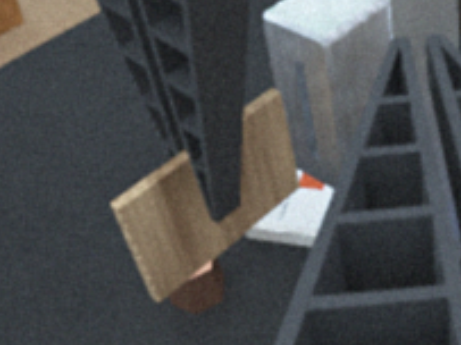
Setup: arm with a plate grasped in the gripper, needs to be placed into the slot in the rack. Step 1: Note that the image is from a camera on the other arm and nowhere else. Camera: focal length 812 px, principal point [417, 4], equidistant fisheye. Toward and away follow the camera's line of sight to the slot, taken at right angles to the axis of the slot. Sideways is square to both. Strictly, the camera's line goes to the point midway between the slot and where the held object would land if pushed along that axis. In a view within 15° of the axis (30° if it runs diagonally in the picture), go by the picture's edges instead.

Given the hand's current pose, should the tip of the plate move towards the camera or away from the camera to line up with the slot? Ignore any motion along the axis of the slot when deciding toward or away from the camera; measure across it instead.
Towards
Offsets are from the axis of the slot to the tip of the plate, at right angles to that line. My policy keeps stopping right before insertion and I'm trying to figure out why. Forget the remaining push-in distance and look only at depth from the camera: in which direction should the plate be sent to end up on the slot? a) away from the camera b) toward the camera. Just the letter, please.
b
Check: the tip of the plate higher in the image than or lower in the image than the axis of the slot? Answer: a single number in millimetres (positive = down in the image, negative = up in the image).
4
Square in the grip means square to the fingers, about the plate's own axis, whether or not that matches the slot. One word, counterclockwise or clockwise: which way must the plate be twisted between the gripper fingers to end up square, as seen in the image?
clockwise
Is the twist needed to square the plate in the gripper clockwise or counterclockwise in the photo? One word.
clockwise
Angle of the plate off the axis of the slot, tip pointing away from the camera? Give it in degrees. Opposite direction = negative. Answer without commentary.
0
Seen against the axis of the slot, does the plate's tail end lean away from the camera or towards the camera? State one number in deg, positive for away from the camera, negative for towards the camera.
0
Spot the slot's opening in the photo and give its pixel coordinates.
[306, 111]
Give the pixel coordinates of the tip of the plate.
[287, 139]
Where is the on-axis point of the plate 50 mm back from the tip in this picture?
[183, 219]
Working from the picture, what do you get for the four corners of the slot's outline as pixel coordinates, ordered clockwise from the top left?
[293, 58], [303, 62], [319, 160], [310, 155]
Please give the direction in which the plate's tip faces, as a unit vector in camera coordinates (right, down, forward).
[0.61, -0.45, 0.66]
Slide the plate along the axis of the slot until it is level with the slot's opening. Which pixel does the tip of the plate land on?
[307, 124]
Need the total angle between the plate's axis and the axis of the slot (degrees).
0°
